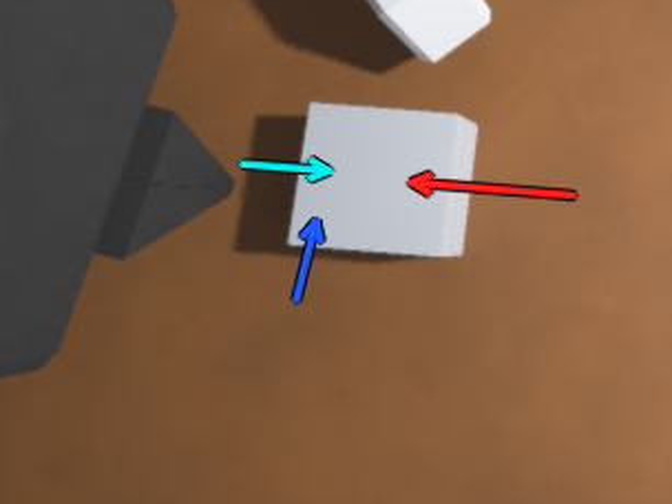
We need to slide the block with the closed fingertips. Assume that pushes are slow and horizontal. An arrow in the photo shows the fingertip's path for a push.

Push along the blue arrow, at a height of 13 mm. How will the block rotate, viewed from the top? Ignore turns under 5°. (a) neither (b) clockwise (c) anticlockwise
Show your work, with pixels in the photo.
The push goes from (296, 299) to (316, 221).
In the photo, it goes mostly up.
The center of mass is at (388, 181).
The push's line passes left of the center of mass.
Pushing up, left of the center of mass, turns it clockwise.
Answer: b
